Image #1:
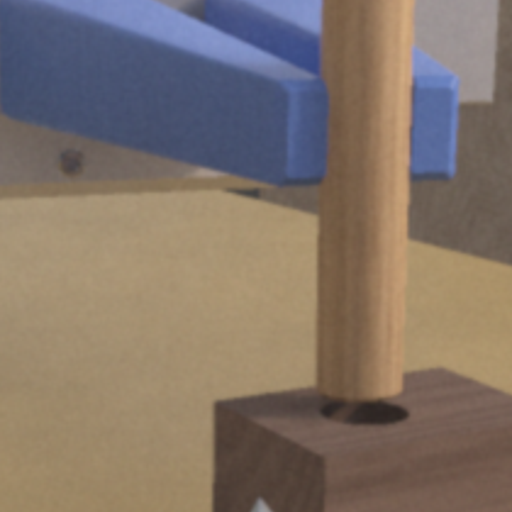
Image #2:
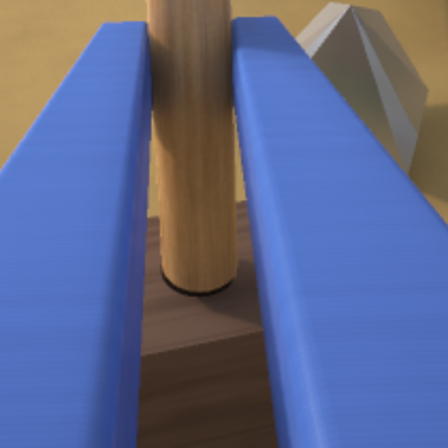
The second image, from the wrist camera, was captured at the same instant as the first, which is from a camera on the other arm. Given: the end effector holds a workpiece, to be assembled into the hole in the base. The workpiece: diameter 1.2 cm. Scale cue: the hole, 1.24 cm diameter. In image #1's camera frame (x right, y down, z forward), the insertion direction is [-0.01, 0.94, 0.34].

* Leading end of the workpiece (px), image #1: (358, 393)
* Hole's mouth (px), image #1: (364, 412)
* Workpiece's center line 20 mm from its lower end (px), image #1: (361, 248)
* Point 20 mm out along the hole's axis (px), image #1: (370, 268)
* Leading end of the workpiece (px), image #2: (200, 265)
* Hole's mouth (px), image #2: (199, 268)
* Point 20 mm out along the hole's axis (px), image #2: (194, 159)
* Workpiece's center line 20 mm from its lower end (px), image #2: (195, 157)
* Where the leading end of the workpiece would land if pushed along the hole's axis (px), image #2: (200, 277)
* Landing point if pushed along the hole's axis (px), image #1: (357, 408)
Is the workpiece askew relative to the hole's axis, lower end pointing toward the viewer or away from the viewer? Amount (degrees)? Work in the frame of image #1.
2° toward
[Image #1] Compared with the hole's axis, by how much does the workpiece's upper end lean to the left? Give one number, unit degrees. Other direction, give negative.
1
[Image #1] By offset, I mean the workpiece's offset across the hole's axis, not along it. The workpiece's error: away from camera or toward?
Away from the camera.
